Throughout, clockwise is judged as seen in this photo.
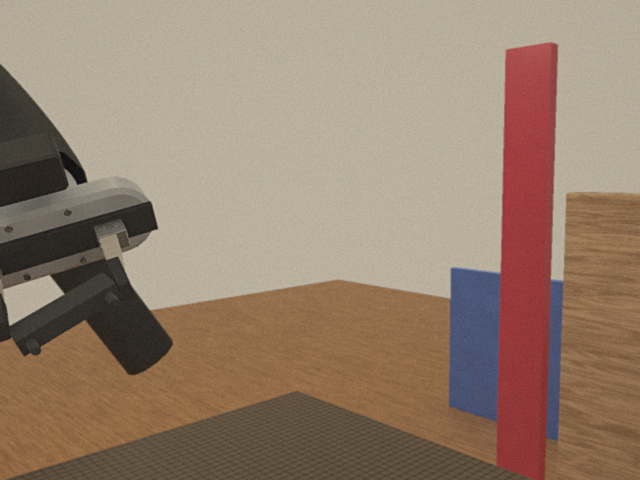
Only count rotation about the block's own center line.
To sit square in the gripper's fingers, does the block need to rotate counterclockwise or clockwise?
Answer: clockwise

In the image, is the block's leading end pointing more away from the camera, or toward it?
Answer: toward

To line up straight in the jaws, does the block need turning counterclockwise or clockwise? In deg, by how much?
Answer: clockwise, 10 degrees
